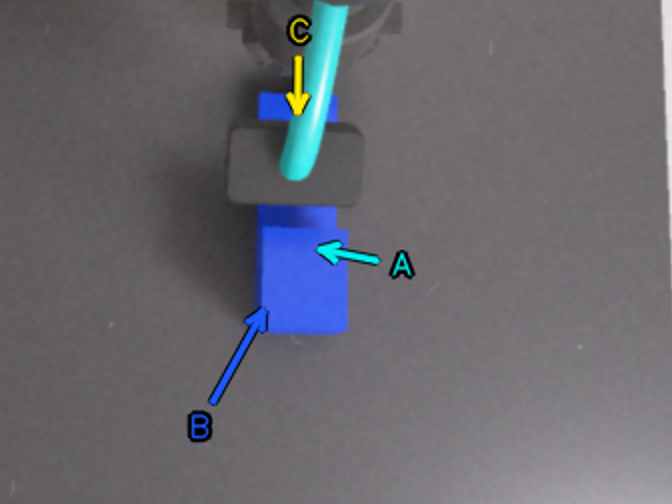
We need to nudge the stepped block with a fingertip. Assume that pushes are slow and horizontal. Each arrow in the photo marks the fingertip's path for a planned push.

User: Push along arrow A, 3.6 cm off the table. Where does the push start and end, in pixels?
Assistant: From [376, 260] to [321, 249]

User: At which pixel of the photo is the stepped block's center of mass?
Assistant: [298, 248]

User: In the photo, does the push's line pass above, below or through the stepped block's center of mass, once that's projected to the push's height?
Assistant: Through it

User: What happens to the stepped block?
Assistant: It slides along with almost no turn.
